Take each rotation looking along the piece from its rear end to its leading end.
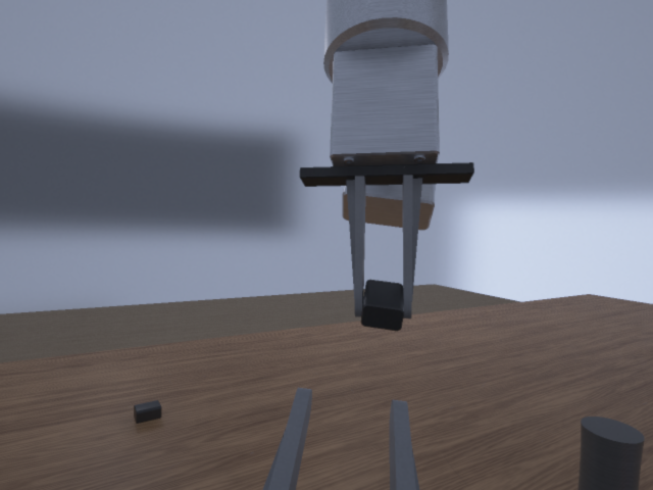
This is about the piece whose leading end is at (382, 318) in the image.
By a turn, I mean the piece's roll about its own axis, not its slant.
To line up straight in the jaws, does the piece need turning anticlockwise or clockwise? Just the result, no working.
Clockwise
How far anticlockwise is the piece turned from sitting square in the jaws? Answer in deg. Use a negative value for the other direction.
7
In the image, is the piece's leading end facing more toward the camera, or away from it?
Toward
